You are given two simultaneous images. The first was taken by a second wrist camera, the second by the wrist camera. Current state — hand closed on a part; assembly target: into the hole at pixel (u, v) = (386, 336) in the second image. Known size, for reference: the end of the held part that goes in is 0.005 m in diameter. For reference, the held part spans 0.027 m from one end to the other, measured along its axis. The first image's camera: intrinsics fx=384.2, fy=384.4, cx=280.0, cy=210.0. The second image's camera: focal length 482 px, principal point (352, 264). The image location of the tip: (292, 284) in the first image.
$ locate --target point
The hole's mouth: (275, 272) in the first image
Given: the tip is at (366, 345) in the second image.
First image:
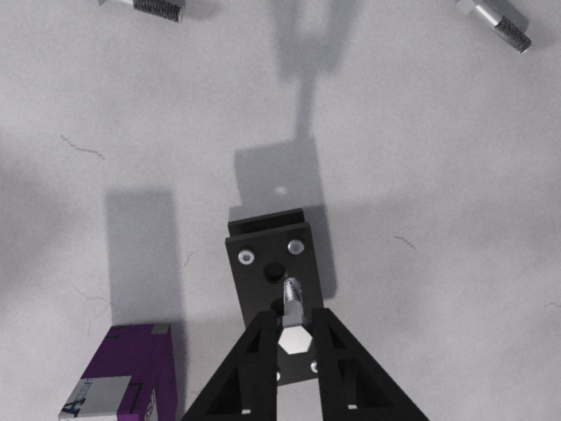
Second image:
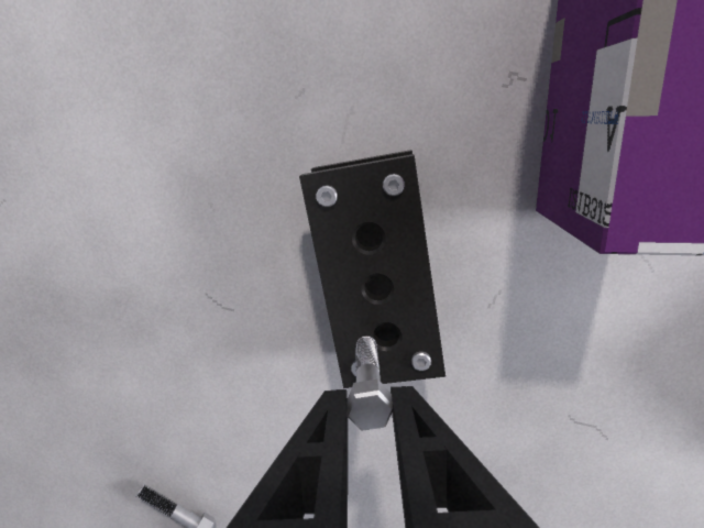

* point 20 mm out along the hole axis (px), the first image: (280, 306)
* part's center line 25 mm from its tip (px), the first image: (294, 334)
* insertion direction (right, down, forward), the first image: [-0.08, -0.28, 0.96]
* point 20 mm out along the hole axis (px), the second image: (384, 378)
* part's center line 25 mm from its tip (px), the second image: (369, 406)
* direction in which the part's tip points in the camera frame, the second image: [0.00, -0.29, 0.96]
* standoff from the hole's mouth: 6.6 mm
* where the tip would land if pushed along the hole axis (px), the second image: (367, 333)
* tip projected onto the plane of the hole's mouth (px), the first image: (289, 274)
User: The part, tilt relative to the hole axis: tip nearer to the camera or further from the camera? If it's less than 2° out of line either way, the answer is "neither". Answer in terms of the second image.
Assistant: neither
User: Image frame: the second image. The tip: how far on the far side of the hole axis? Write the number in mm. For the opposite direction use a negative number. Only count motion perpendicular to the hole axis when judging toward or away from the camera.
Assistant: -0.5
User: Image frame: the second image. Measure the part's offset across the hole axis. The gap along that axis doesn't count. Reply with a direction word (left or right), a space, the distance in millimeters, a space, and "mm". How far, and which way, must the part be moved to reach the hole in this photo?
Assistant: right 4.5 mm
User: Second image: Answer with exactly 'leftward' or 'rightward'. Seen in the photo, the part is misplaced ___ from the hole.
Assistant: leftward
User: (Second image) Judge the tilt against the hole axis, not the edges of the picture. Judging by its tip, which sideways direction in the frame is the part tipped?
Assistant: Left
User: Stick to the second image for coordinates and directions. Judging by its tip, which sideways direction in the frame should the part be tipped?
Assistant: Right
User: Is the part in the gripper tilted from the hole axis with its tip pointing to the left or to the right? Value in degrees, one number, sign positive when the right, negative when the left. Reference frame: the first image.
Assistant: 5
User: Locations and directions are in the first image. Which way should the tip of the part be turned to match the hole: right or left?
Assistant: Left
